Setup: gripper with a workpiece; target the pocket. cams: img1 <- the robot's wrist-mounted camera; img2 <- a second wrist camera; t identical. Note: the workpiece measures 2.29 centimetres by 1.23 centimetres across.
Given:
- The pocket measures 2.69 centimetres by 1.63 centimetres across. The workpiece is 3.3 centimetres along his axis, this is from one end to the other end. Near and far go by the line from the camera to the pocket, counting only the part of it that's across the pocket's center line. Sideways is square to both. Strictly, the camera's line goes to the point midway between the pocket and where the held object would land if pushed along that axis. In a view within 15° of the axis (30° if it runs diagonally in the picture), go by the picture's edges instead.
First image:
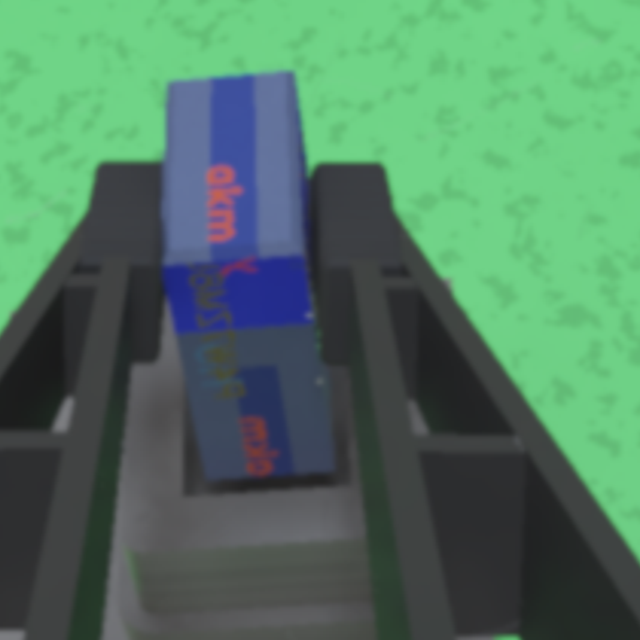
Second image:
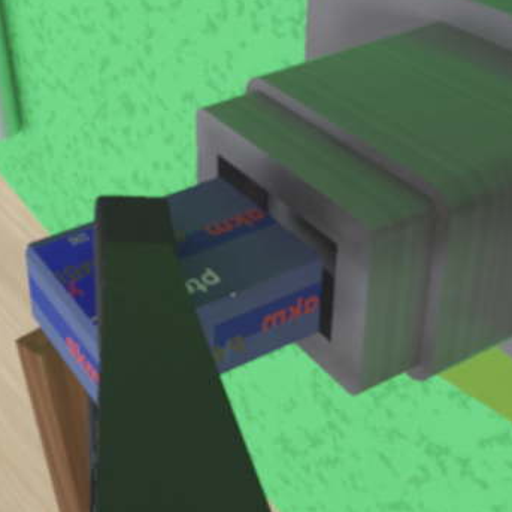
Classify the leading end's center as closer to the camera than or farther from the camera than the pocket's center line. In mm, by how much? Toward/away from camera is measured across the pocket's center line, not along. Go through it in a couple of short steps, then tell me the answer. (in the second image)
The second image: leading end at [271, 248], pocket at [271, 242]
The first image: leading end at [269, 384], pocket at [264, 378]
Let g be the gap along the axis, d the offset away from the second image's camera, and s the offset downward in the second image
s ≈ 0.7 mm
In the second image it looks 0.2 mm out along the axis: 0.87 g + 0.5 d = 0.2
In the first image it looks 0.4 mm across the axis (right is positive): -0.59 d - 0.81 s = 0.4
Solving: g = 1.2 mm, d = -1.6 mm
Answer: Closer, 1.6 mm
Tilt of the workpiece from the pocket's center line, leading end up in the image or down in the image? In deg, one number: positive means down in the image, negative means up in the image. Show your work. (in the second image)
Leading end at [271, 248]
30 mm back along its center line: [81, 323]
If it were straight, that would be at [81, 322]
The difference has a component of 0.3 px down in the image
At about 7.98 px/mm, that's 0.3 / 7.98 = 0.0 mm
Its rear end leans asin(0.0 / 30) = 0° that way
Answer: 0
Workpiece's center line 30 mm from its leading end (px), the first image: [233, 176]
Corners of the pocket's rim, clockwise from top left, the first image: [185, 282], [338, 270], [351, 485], [182, 497]
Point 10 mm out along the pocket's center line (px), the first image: [252, 314]
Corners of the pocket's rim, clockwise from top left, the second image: [217, 152], [337, 244], [331, 343], [217, 241]
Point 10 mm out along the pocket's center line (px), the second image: [212, 265]
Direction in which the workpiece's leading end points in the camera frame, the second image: [0.89, -0.26, 0.37]
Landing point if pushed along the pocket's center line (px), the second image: [278, 245]
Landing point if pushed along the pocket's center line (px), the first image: [270, 392]
